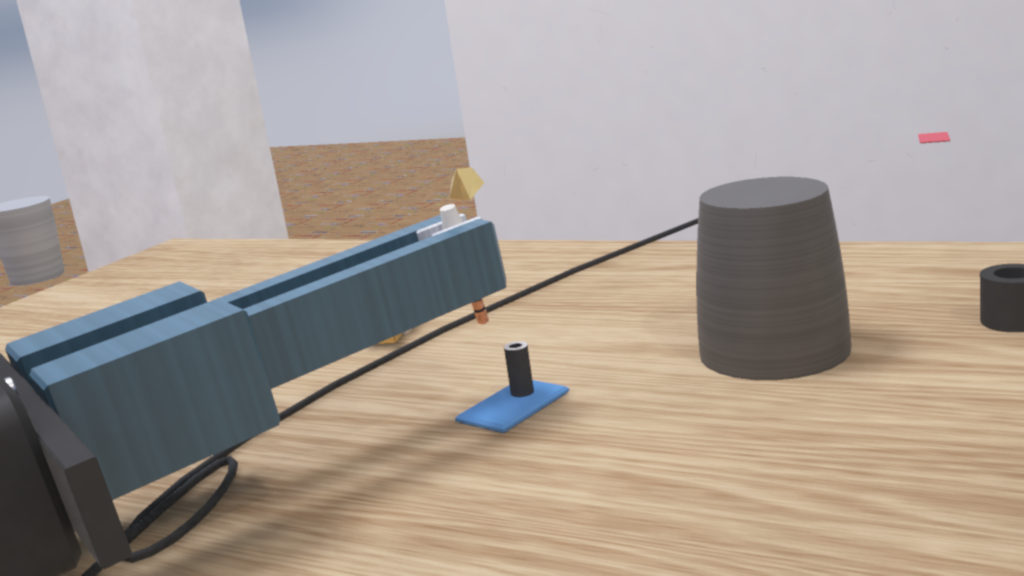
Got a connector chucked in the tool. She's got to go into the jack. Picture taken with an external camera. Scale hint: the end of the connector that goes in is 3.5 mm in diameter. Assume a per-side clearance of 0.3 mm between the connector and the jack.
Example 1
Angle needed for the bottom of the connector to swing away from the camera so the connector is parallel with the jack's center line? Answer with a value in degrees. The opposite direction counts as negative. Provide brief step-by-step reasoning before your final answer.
If it were straight, the connector would be seen about 71° from end-on
It's seen about 66° from end-on
Its top leans 71 - 66 = 5° nearer to the camera, so its bottom points further from the camera
So: -5
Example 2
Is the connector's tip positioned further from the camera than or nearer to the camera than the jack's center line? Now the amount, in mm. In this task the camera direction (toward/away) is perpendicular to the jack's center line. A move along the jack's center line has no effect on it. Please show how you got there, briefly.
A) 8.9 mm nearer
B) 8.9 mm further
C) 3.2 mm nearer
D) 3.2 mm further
Bottom at (483, 322), jack at (515, 345)
Gap along the axis ≈ 7.5 mm
Pushed straight in, it lands at (487, 346)
Its miss has a component of 3.7 px further from the camera
Scale that way ≈ 1.17 px/mm
Offset = 3.7 / 1.17 = 3.2 mm
So: D
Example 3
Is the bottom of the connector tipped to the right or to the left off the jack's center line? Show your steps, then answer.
Bottom at (483, 322)
30 mm back along its center line: (454, 230)
If it were straight, that would be at (468, 224)
The difference has a component of 14.6 px to the left
At about 3.5 px/mm, that's 14.6 / 3.5 = 4.2 mm
Its top leans asin(4.2 / 30) = 8° that way, so its bottom points to the right
So: Right
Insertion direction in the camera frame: [0.14, 0.95, 0.30]
